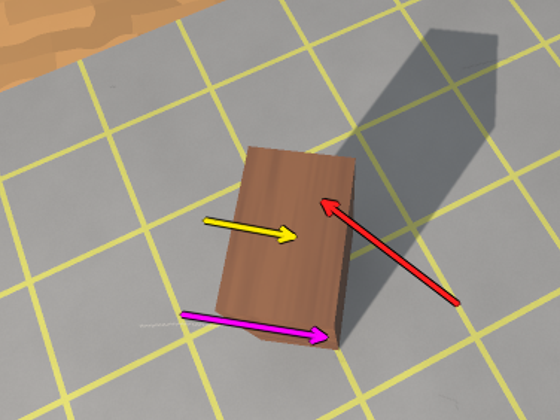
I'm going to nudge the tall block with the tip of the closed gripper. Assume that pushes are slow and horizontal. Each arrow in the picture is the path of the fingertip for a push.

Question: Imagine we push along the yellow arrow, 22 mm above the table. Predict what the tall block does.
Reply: It slides, and turns clockwise by about 30° (seen from above).
